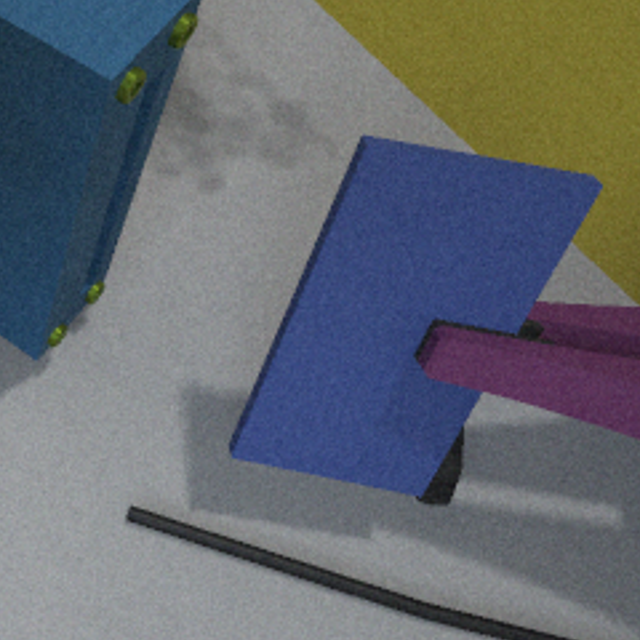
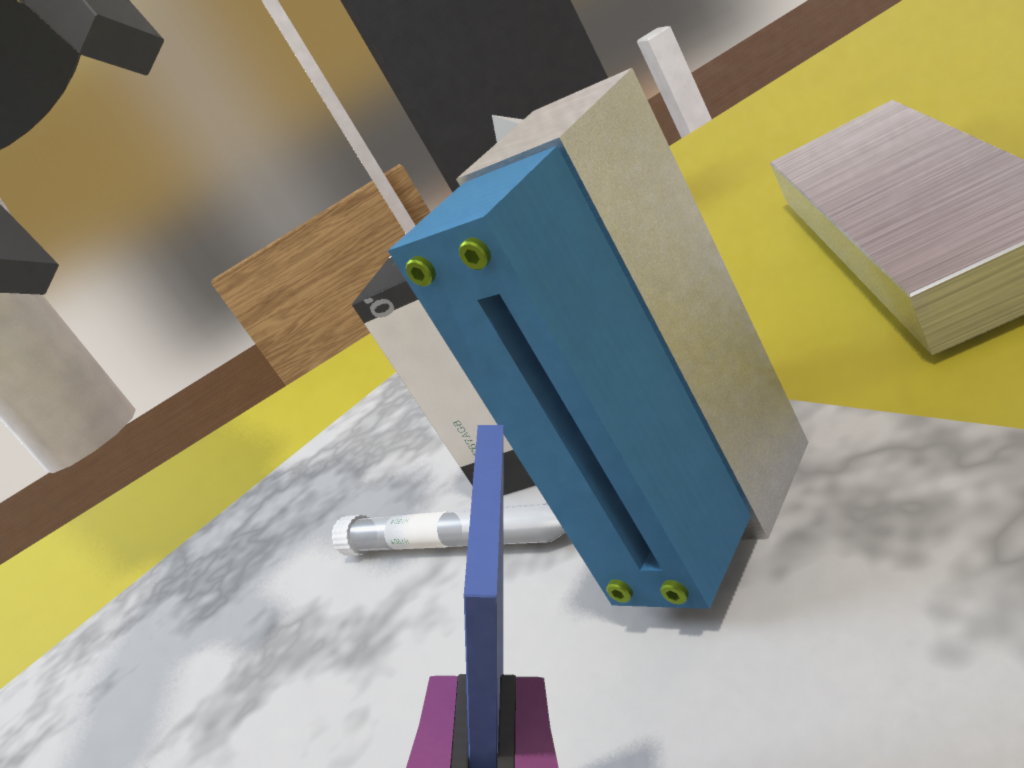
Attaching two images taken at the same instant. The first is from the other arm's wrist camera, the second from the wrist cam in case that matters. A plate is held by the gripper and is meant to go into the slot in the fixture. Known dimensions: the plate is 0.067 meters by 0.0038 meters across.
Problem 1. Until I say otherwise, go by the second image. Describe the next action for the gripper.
Swing the plate's back end 21 degrees to the left and 22 degrees away from the viewer, pivoting on its leading end. Twist it 30 degrees anticlockwise, as seen from its back end. Move the plate 2.2 mm to the left. Then push it straight in.
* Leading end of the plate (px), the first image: (290, 310)
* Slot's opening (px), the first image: (116, 199)
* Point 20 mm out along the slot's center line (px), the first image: (208, 257)
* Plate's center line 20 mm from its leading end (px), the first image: (405, 332)
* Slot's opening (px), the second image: (575, 443)
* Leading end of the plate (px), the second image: (492, 591)
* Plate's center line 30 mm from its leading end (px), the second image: (485, 742)
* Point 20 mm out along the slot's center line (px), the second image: (527, 514)
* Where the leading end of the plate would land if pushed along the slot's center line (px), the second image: (584, 450)
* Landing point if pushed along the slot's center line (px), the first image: (117, 201)
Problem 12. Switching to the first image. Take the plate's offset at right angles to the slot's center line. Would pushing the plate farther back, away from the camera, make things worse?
Yes
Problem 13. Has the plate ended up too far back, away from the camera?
Yes
